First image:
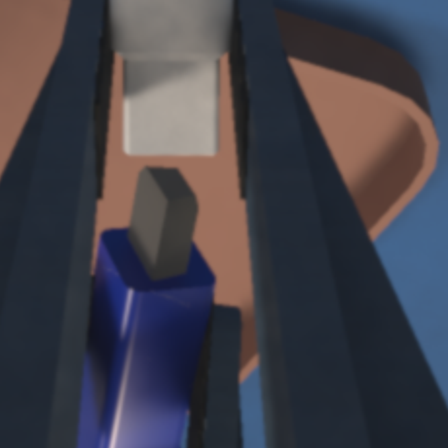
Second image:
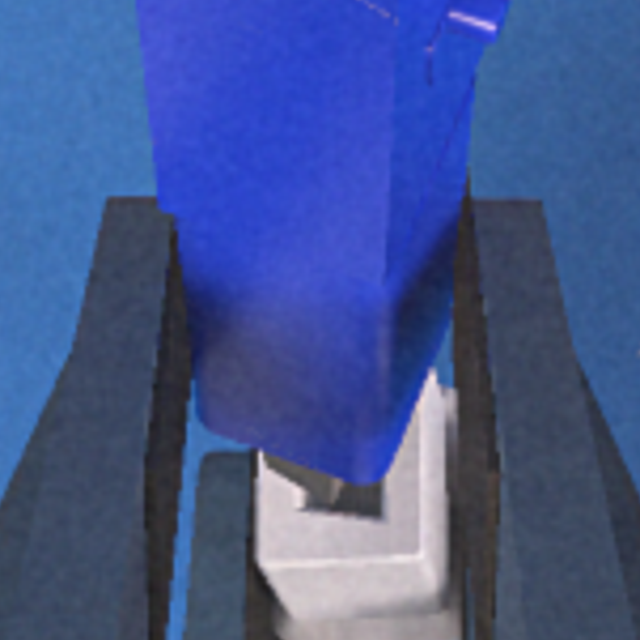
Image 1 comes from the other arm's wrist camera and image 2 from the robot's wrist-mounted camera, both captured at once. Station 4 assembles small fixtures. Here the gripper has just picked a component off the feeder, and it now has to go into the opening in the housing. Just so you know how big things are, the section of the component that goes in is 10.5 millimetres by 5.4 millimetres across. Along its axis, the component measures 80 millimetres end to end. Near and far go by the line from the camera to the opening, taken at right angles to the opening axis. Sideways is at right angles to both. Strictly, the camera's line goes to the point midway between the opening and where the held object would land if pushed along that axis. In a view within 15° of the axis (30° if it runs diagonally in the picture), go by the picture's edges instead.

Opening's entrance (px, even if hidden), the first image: [171, 126]
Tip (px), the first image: [171, 182]
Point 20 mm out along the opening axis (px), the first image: [171, 256]
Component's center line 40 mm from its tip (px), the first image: [126, 414]
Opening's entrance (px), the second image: [340, 446]
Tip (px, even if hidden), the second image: [323, 436]
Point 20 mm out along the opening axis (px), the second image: [291, 336]
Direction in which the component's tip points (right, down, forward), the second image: [0.00, 0.44, 0.90]
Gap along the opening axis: 7.3 mm
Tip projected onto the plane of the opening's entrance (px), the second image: [339, 472]
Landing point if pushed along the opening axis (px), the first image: [171, 133]

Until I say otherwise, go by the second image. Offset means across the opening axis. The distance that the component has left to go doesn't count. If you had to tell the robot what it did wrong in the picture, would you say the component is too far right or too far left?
I'd say it's too far left.

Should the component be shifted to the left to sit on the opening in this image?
No

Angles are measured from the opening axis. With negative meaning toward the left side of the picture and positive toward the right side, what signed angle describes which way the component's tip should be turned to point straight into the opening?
+10°

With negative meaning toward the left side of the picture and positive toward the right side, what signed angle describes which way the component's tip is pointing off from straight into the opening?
-10°

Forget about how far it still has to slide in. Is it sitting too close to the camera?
Yes

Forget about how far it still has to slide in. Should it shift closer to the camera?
No

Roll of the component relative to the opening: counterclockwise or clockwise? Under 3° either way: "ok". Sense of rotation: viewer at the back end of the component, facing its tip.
Clockwise

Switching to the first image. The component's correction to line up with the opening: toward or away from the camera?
Away

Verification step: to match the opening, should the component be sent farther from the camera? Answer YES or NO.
YES
